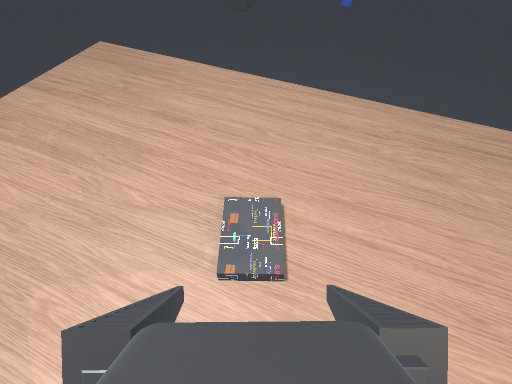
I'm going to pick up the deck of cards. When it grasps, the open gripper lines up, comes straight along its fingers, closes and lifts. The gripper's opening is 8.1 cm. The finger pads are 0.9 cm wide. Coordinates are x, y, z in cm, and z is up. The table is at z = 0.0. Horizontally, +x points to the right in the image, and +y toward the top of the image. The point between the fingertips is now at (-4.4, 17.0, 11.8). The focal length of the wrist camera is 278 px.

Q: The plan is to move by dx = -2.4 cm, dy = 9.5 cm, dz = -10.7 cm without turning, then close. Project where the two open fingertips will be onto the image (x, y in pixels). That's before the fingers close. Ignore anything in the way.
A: (196, 238) and (271, 238)

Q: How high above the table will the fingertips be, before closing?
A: 1.0 cm

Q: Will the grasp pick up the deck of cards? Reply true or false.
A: false

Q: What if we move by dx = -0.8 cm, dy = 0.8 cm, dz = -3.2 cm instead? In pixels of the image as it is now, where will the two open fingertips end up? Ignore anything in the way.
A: (183, 297) and (303, 295)

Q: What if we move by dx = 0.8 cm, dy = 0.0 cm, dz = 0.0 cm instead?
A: (198, 293) and (340, 292)
